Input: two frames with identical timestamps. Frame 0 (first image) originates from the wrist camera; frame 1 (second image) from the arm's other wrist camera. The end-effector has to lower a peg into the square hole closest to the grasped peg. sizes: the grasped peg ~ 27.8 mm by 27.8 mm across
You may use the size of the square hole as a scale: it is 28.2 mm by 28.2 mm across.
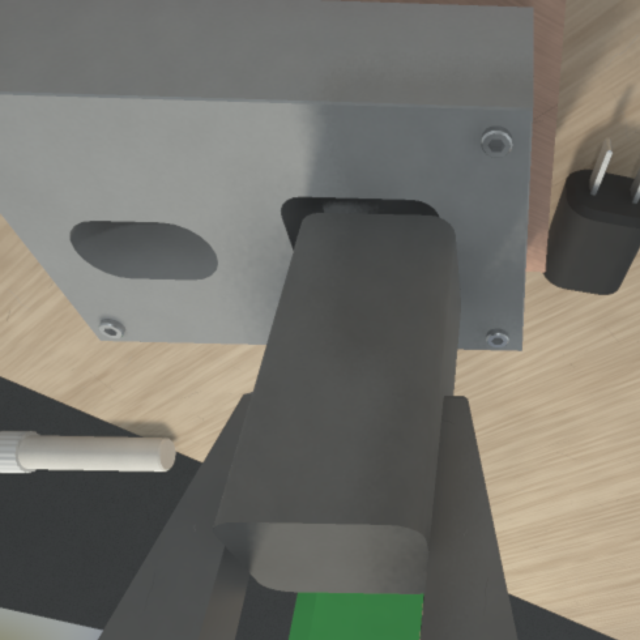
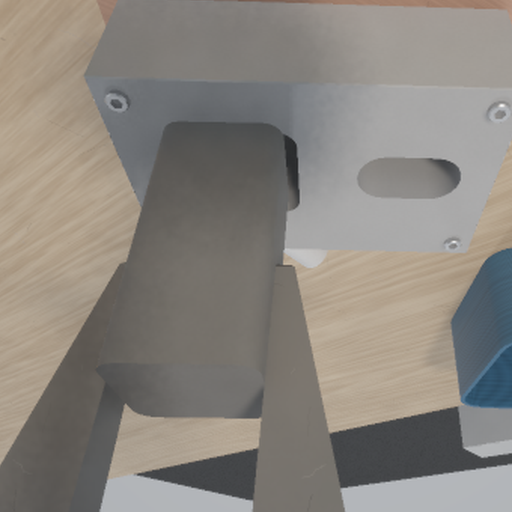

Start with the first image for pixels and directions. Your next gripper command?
Shift the peg 0.0035 m left and 0.0022 m toward the camera. Then slide it straight in.
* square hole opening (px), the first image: (369, 257)
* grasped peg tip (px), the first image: (386, 270)
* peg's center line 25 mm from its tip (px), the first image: (367, 375)
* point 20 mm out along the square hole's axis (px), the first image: (353, 340)
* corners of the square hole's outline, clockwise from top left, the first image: (274, 195), (438, 200), (448, 309), (312, 305)
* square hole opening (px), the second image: (242, 174)
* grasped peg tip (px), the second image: (230, 166)
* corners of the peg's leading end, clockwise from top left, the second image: (158, 121), (282, 123), (289, 204), (185, 202)
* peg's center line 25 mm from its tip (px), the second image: (216, 248)
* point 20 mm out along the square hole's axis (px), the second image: (233, 238)
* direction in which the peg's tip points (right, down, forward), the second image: [0.01, -0.83, 0.56]
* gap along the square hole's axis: 0.0002 m
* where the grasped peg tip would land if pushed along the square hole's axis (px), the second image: (230, 165)
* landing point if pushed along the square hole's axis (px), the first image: (386, 269)
